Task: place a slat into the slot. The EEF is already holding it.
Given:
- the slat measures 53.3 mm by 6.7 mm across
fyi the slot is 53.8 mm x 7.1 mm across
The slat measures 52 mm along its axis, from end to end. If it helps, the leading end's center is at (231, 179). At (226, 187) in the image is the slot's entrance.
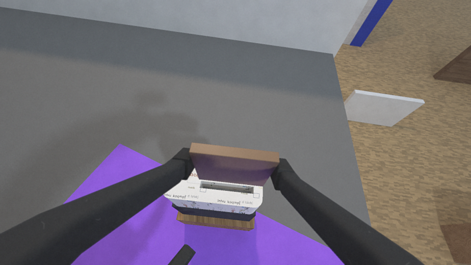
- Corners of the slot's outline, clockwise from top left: (200, 180), (253, 186), (253, 193), (199, 187)
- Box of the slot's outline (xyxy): [199, 180, 253, 193]
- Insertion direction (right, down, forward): [-0.05, 0.53, 0.85]
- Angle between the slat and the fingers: 45°
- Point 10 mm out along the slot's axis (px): (227, 184)
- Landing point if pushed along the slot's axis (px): (230, 189)
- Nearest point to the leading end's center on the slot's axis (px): (227, 176)
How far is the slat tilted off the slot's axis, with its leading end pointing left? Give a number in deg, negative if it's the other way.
0
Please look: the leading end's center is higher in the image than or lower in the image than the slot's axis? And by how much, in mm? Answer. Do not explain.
2 mm lower
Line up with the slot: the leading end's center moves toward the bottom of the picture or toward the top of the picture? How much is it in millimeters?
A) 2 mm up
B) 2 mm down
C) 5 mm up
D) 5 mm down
A
